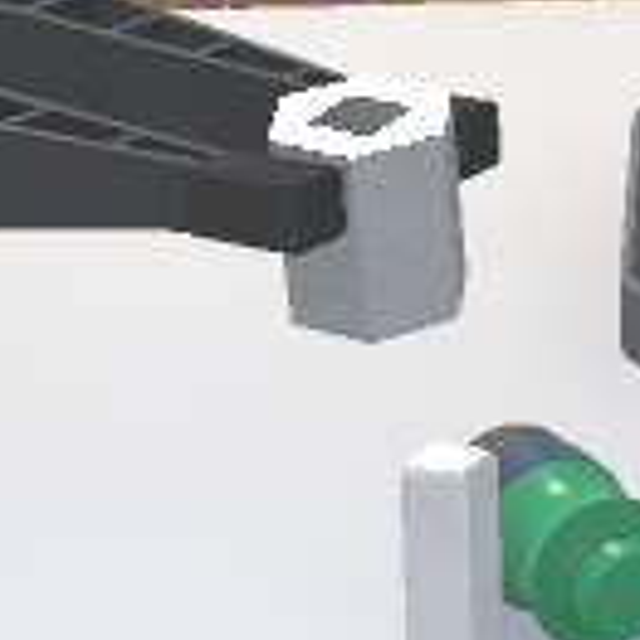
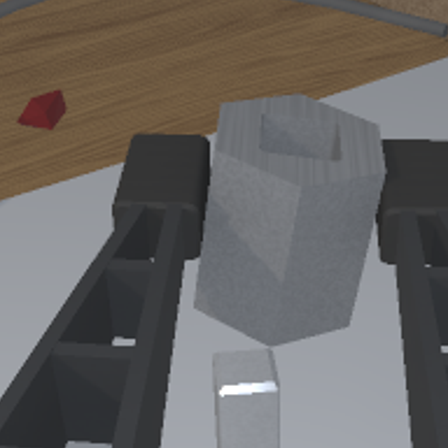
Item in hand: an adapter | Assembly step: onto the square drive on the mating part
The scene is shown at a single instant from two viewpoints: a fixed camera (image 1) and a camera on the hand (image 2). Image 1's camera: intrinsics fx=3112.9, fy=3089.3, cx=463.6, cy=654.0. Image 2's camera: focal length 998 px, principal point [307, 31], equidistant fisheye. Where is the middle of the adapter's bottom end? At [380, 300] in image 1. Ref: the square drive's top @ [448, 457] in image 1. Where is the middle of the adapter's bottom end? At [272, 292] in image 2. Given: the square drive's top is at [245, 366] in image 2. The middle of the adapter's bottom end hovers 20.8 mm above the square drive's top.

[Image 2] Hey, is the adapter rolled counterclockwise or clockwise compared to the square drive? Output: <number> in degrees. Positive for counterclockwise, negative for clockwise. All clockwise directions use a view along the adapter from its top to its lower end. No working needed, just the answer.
-9
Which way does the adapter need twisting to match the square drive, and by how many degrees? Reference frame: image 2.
Counterclockwise, 9°
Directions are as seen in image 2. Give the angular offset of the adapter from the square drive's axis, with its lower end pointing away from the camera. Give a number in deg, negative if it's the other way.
-2
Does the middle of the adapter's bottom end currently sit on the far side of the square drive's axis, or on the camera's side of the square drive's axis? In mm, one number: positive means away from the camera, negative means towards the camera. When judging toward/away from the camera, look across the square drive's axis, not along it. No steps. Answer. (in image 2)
-7
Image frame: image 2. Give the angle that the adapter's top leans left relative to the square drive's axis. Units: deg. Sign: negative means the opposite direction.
-8
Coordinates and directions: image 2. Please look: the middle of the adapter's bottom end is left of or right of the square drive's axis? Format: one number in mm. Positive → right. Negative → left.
4
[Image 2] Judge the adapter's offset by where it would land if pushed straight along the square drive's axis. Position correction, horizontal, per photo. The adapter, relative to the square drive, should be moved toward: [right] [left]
Left
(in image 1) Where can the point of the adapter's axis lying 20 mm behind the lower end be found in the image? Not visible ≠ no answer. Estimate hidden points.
[364, 150]
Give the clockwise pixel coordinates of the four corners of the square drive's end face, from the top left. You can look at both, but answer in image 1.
[406, 464], [434, 441], [491, 450], [463, 473]
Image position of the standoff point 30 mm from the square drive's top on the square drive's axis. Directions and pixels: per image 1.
[441, 228]
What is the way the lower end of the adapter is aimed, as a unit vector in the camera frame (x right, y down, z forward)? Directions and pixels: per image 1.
[0.08, 0.83, 0.55]
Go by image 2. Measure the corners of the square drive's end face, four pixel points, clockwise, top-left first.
[217, 351], [267, 347], [275, 382], [222, 387]
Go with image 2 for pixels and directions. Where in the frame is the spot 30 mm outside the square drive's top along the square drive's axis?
[243, 208]
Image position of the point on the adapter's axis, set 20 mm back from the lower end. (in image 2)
[294, 167]
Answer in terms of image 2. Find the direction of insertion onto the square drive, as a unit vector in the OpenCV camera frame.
[-0.02, 0.91, 0.42]
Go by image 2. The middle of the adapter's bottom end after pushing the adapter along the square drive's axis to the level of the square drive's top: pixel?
[271, 398]
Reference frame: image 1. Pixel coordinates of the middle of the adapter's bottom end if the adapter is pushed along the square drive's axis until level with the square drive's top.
[386, 457]
